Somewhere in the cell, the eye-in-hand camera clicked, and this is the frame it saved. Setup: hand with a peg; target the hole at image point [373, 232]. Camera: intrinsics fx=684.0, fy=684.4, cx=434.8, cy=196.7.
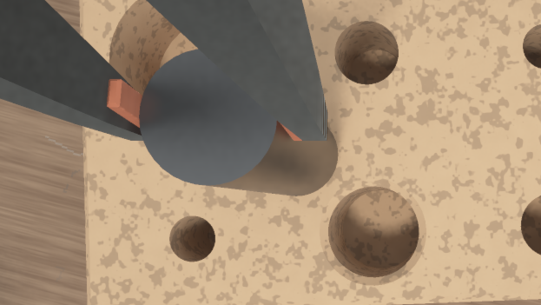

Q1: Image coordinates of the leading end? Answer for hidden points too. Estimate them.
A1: (296, 154)
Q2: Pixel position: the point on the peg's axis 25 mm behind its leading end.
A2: (275, 145)
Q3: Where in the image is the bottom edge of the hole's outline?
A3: (372, 278)
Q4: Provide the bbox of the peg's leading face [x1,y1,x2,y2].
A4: [255, 113, 337, 195]
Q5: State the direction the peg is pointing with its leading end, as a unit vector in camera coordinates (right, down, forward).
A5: [-0.01, 0.02, 1.00]
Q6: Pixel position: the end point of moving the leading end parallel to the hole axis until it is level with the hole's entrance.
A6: (297, 155)
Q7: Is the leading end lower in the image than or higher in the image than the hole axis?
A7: higher
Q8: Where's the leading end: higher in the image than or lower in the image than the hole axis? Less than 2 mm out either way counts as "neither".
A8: higher
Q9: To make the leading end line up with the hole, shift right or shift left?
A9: right
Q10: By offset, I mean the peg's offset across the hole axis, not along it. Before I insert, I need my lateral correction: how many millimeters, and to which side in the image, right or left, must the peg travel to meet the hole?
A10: 20.4 mm, right
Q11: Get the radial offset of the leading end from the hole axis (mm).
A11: 29.0
